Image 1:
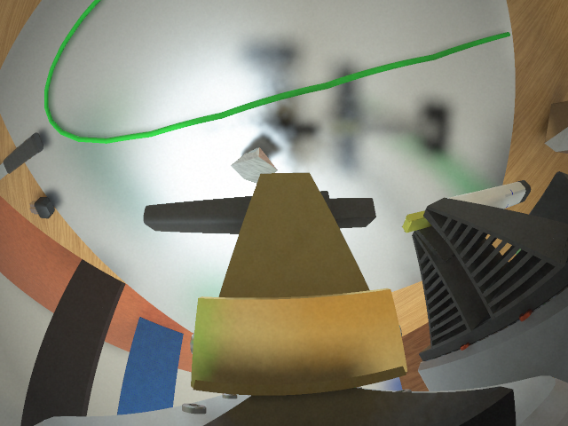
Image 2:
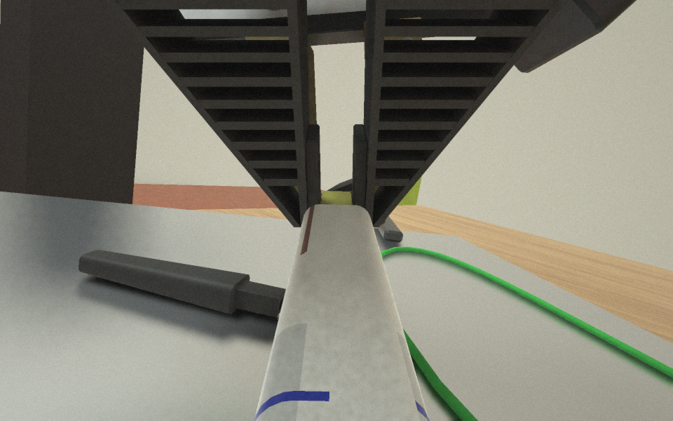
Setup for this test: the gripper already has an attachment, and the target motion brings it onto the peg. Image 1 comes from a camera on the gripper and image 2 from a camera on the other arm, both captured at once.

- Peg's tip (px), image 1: [405, 224]
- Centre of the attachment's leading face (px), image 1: [369, 213]
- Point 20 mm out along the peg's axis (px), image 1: [361, 234]
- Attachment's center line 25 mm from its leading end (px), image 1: [307, 214]
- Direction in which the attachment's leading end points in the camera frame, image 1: [1.00, -0.03, 0.03]
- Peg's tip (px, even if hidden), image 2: [336, 197]
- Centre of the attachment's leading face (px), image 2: [337, 216]
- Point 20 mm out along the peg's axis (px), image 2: [335, 181]
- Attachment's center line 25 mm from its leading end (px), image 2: [342, 204]
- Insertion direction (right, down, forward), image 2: [0.01, 0.27, -0.96]
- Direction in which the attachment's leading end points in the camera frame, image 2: [-0.07, 0.15, -0.99]
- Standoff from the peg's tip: 13 mm
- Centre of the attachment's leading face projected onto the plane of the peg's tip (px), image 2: [338, 230]
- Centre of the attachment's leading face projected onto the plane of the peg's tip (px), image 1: [395, 207]

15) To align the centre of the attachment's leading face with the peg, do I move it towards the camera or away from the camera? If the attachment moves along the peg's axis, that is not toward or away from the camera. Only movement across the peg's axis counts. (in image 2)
Towards

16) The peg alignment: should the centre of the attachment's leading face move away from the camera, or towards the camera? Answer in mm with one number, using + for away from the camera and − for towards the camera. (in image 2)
-9

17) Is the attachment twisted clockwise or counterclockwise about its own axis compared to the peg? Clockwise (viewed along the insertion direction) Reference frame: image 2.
Clockwise

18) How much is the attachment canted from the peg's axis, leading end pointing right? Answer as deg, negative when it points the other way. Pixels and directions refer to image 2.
-4

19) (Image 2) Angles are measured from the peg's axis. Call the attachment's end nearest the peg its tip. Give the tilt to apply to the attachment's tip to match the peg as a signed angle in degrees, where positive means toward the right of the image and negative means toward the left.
+4°

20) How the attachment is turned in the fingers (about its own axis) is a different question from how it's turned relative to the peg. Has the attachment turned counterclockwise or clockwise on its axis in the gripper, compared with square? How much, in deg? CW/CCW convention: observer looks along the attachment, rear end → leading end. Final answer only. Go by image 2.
18° clockwise

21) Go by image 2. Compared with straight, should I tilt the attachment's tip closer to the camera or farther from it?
Farther from the camera.

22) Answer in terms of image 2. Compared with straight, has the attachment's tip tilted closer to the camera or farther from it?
Closer to the camera.

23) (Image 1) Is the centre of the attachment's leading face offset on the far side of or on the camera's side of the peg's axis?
Far side

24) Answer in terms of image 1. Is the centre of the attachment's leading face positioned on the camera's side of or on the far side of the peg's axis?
Far side
